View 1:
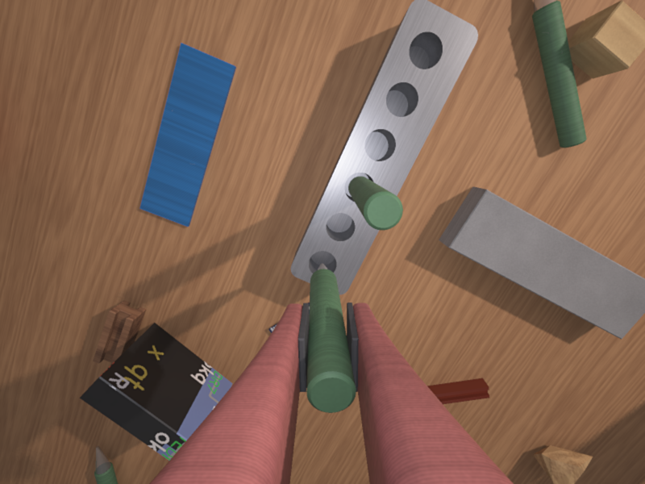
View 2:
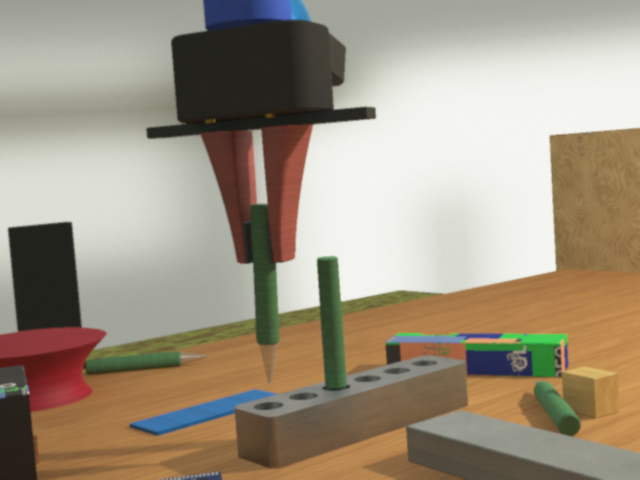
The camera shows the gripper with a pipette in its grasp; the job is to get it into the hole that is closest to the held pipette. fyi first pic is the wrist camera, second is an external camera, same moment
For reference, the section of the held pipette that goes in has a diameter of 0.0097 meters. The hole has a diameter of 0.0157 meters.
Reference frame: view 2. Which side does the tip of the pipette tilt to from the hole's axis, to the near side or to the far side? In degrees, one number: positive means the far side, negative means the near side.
1.1
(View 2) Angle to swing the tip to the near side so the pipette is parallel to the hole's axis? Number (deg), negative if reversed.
1.1
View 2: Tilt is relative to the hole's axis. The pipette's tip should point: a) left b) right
b
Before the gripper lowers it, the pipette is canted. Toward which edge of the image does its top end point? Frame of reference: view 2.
Right
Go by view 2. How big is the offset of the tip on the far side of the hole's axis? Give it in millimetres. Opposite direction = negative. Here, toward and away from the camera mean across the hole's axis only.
3.2
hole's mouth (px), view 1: (322, 264)
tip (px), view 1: (322, 265)
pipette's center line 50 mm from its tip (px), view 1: (325, 310)
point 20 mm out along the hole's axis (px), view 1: (322, 277)
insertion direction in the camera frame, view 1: [0.01, -0.26, 0.96]
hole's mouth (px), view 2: (268, 405)
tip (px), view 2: (269, 382)
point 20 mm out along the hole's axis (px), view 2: (265, 368)
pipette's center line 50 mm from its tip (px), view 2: (265, 287)
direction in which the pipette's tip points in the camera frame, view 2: [0.04, 0.99, 0.10]
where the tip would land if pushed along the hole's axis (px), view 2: (271, 404)
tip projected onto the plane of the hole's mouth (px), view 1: (322, 258)
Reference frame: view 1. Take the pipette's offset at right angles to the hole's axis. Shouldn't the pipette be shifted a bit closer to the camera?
No
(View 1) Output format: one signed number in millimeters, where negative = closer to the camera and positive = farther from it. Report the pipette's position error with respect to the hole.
-3.6
